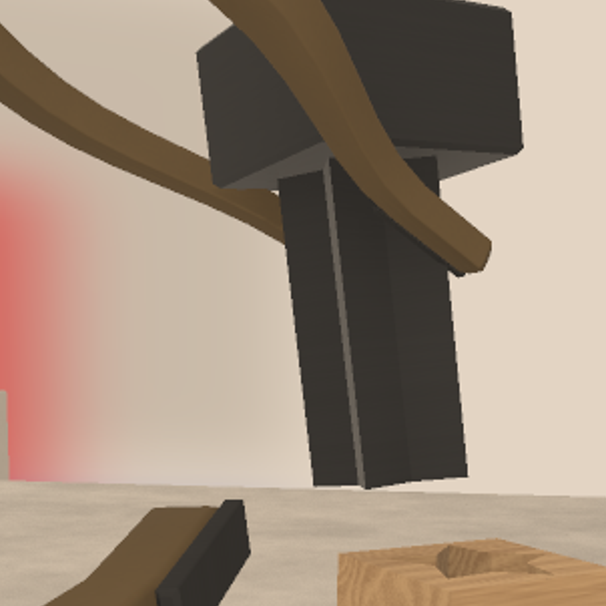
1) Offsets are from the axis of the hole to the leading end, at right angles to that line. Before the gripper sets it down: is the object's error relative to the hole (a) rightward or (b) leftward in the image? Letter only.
b
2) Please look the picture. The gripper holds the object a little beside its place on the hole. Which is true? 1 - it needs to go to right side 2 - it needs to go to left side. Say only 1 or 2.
1
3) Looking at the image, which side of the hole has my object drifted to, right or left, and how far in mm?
Left, 15 mm
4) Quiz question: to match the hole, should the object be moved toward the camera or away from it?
Toward it
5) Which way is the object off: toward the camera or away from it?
Away from the camera, 10 mm.
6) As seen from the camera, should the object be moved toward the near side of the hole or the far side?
near
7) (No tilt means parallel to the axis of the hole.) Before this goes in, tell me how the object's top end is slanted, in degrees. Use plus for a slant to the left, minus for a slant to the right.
+8°
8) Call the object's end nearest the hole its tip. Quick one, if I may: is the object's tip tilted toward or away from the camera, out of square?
Toward
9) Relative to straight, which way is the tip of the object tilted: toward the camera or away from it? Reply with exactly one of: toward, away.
toward
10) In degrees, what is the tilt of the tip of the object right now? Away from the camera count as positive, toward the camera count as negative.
-2°
